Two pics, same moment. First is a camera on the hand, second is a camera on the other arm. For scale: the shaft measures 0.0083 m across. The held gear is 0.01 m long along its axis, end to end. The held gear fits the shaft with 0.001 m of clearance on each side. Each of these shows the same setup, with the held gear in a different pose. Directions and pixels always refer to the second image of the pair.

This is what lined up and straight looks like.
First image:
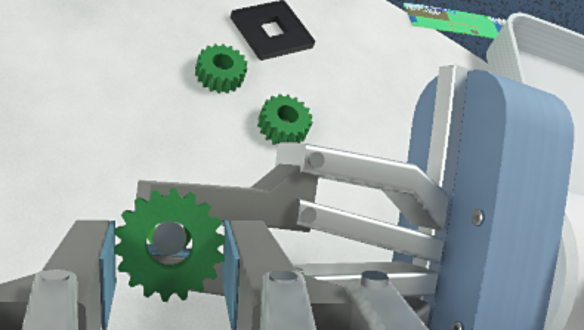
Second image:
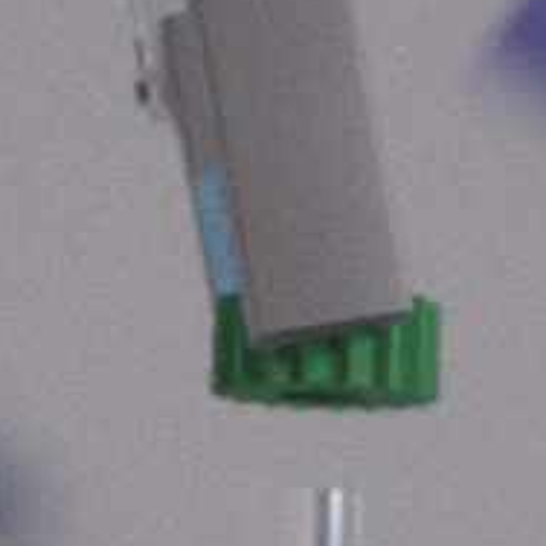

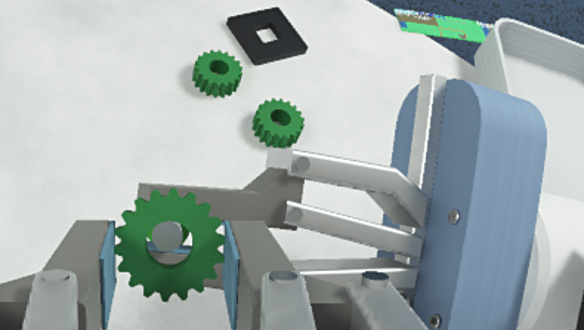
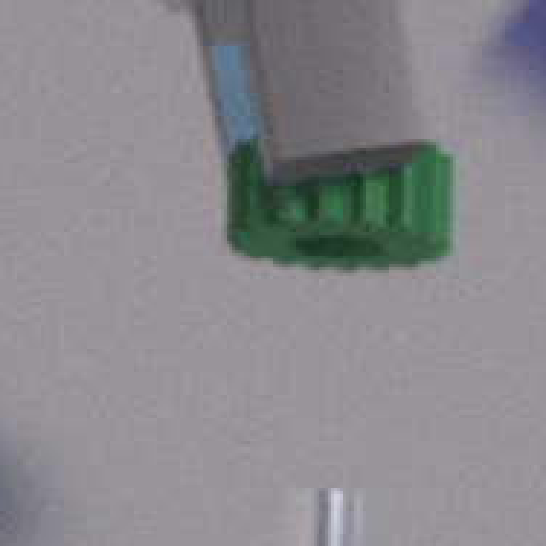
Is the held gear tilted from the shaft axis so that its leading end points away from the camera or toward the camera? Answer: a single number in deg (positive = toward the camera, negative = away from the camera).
0
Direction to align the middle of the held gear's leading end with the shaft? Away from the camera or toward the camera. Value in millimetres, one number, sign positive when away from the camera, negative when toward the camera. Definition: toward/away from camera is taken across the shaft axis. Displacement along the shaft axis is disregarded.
+0.4
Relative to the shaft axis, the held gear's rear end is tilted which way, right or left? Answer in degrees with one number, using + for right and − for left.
0
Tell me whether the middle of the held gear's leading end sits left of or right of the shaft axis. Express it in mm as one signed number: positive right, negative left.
+0.9
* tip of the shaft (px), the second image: (321, 492)
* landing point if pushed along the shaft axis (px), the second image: (330, 492)
